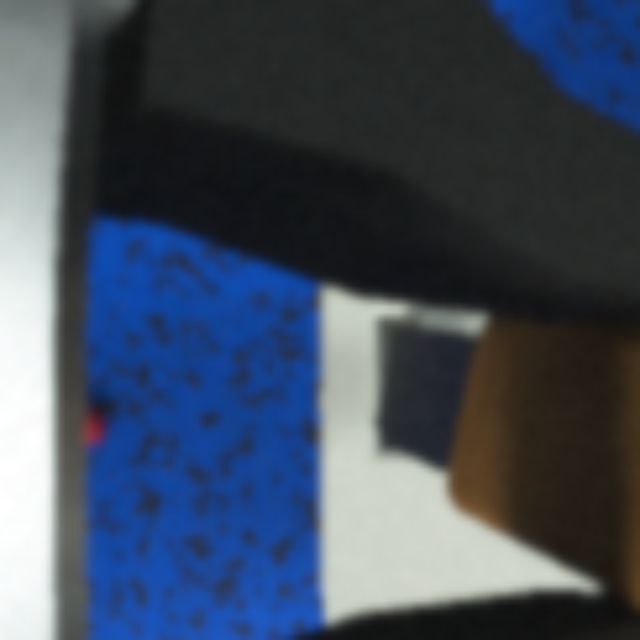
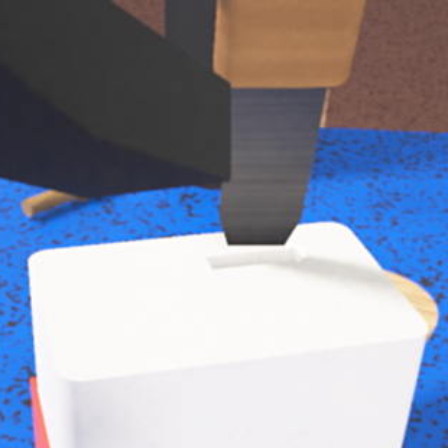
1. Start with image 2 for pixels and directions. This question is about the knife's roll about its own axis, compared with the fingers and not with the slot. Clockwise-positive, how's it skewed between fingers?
+11°

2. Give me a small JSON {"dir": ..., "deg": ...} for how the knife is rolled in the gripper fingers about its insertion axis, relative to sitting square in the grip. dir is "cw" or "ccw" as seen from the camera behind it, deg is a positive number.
{"dir": "cw", "deg": 11}

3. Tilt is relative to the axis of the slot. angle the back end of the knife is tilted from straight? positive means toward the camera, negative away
+22°

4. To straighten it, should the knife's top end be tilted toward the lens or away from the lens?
Away from the lens, 22 degrees.

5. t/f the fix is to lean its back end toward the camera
false

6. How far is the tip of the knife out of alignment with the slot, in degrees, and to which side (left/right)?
2 degrees, left

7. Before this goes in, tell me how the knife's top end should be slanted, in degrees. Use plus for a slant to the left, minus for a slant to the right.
+2°

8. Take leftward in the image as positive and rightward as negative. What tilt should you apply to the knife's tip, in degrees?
-2°

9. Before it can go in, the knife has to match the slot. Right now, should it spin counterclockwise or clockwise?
counterclockwise

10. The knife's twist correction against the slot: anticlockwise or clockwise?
The twist correction is anticlockwise.

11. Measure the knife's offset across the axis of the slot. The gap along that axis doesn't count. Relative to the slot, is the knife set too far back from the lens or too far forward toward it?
Too far back from the lens, 1.0 mm.
